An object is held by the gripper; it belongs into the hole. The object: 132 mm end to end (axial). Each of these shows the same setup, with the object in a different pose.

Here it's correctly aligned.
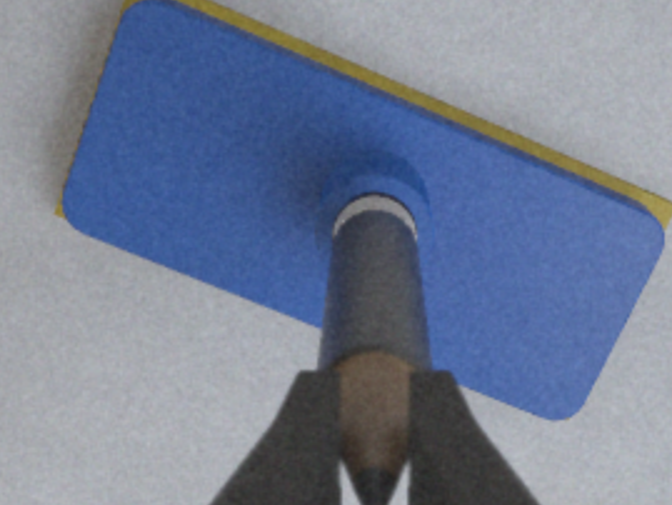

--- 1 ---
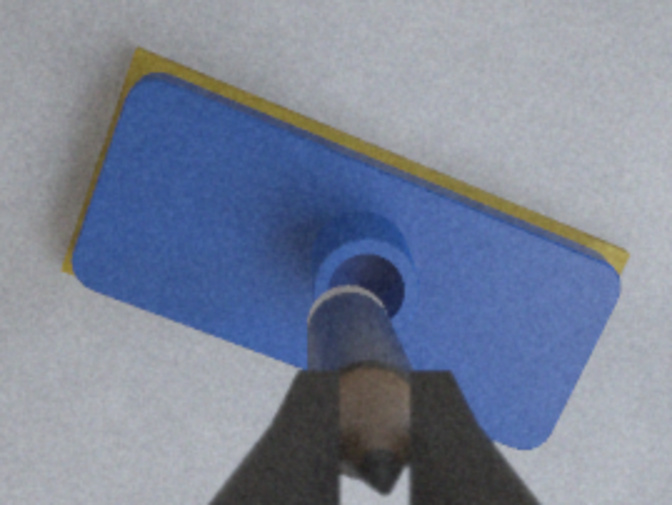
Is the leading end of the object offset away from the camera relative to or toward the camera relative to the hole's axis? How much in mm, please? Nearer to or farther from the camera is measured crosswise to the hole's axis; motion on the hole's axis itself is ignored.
toward, 1.4 mm
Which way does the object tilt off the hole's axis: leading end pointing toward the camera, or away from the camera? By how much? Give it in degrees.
away, 10 degrees

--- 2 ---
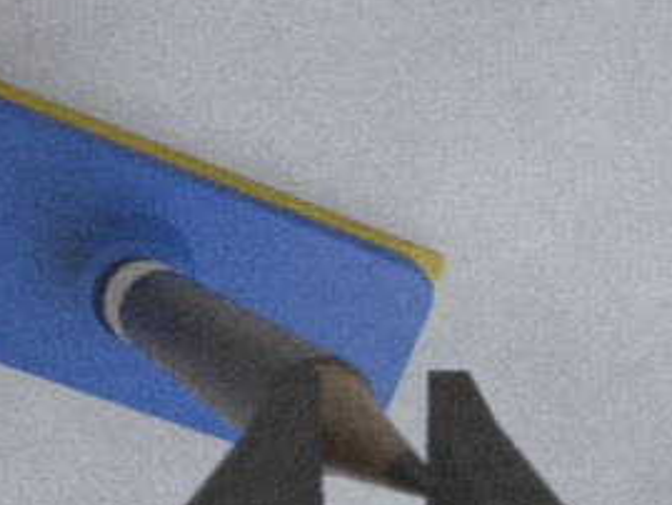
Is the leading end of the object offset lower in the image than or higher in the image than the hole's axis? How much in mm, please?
higher, 0.1 mm
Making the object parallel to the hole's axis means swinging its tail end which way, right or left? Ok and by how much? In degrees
left, 16 degrees
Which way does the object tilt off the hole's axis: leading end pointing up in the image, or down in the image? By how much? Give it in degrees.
down, 4 degrees

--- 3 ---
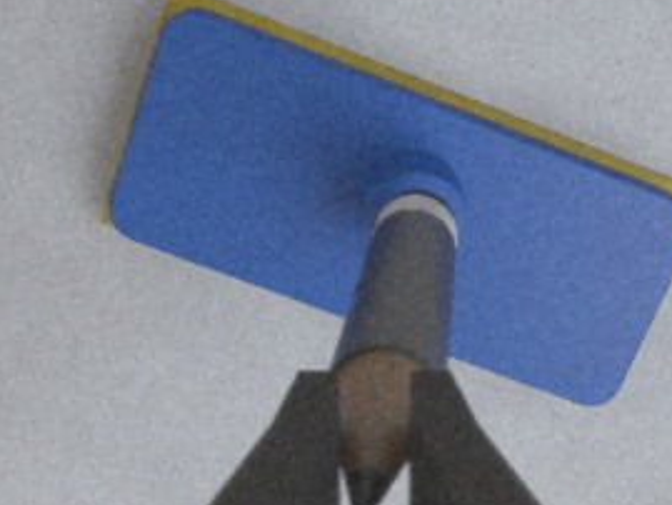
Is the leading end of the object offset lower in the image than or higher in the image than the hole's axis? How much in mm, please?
higher, 1.7 mm
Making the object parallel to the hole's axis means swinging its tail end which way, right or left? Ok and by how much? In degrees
right, 4 degrees
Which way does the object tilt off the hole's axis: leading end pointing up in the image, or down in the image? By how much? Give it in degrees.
0 degrees

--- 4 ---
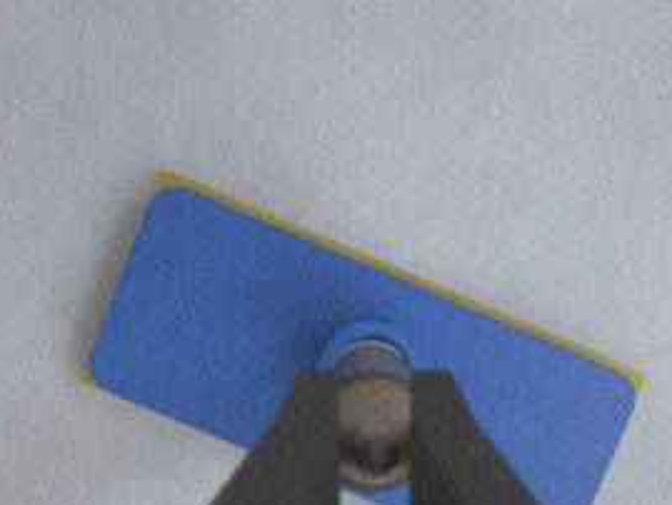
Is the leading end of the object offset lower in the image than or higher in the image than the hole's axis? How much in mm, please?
higher, 0.1 mm
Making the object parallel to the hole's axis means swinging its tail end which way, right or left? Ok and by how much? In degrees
0 degrees
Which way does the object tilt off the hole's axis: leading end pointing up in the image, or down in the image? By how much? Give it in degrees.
0 degrees

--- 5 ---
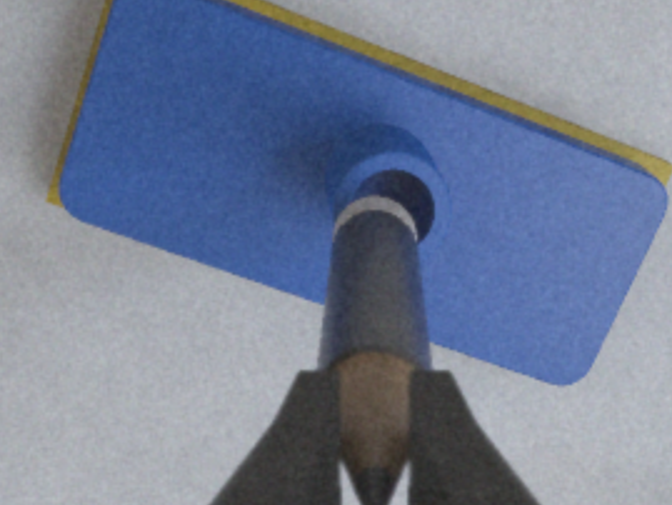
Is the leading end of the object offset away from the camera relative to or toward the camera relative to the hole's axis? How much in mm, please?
away, 3.3 mm
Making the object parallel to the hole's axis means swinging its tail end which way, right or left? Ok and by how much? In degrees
right, 4 degrees
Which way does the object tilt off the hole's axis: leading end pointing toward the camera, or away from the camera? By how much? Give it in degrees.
away, 4 degrees

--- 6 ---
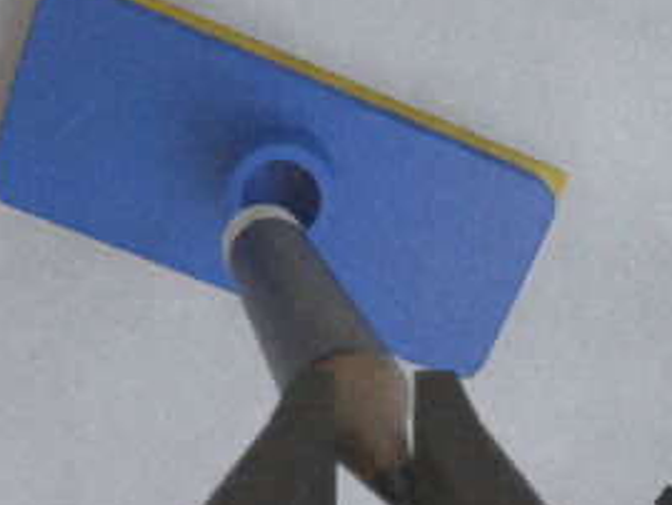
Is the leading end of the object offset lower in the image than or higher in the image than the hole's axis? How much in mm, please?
lower, 3.7 mm
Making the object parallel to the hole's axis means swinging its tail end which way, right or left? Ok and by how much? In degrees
left, 9 degrees
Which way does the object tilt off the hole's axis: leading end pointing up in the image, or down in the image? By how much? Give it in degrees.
0 degrees
